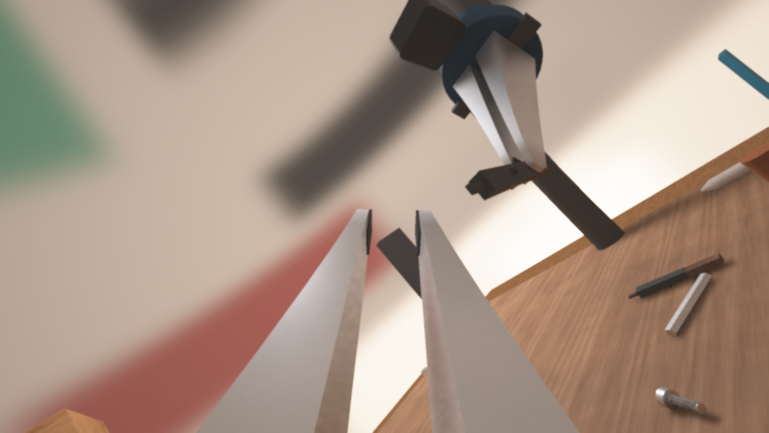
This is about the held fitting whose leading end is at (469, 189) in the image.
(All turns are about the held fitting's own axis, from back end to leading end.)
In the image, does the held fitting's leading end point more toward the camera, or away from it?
Toward
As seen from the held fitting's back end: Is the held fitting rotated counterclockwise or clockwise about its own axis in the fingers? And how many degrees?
Clockwise, 0.9°
